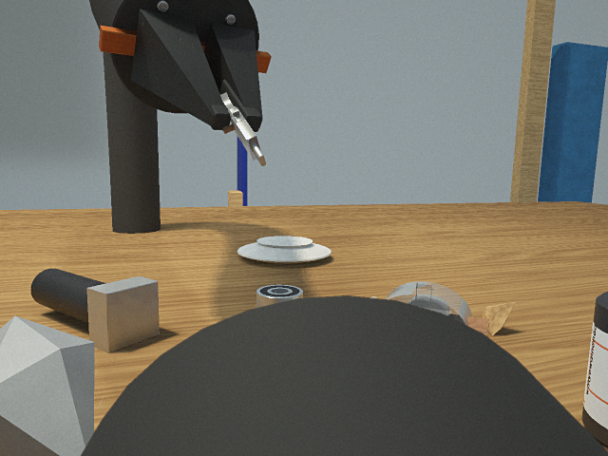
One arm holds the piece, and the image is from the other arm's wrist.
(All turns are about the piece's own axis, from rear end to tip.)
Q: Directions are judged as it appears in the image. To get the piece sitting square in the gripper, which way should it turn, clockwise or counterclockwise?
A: clockwise

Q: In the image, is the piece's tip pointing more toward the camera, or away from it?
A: toward

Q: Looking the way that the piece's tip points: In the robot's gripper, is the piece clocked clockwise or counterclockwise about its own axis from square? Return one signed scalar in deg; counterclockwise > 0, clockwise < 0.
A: -30.6
